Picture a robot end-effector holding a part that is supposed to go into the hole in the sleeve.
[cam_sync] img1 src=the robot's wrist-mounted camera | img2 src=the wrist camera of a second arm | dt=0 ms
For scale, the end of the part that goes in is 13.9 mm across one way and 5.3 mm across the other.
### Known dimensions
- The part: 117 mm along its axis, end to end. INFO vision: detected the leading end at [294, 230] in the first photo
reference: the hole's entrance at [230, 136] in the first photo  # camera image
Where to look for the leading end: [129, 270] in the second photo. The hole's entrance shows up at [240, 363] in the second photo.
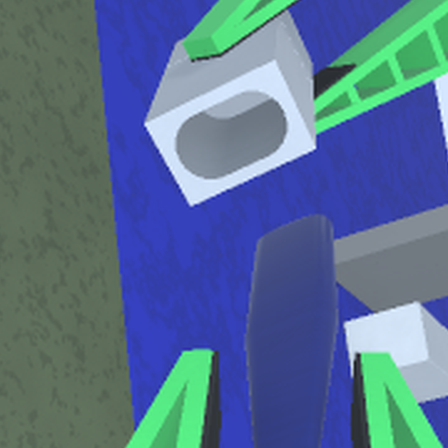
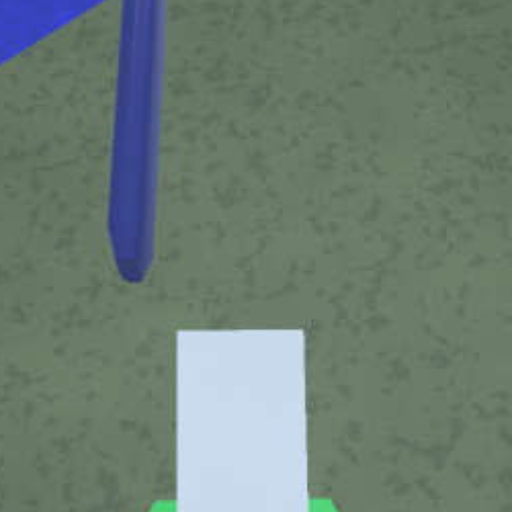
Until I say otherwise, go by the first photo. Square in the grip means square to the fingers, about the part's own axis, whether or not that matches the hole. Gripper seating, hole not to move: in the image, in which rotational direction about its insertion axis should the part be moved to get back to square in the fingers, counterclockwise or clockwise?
Clockwise

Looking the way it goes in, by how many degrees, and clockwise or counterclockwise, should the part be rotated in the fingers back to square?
It should be rotated 24.4° clockwise back to square.

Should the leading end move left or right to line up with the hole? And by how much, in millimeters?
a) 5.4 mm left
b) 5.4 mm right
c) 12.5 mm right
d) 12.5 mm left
d

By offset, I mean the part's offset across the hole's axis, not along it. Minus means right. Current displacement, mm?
-12.5 mm

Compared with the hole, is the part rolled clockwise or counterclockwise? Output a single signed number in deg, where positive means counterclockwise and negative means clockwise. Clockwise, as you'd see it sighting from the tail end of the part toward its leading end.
-1.6

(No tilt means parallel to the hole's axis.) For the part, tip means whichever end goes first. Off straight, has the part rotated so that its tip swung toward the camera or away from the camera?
Away from the camera

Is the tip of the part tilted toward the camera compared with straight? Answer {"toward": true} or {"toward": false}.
{"toward": false}

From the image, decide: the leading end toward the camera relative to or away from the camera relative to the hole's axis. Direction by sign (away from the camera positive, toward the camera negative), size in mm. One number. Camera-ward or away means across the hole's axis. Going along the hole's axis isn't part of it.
11.4

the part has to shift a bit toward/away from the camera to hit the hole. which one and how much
toward, 11.4 mm
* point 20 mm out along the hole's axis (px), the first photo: [224, 177]
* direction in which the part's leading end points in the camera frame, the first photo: [0.01, -0.53, 0.85]
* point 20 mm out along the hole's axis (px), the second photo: [238, 239]
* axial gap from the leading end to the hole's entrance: 12.6 mm
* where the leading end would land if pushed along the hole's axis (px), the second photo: [128, 352]
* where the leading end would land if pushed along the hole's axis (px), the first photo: [294, 202]

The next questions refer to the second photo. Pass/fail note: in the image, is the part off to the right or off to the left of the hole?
Off to the left

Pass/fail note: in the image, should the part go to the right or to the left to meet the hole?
To the right
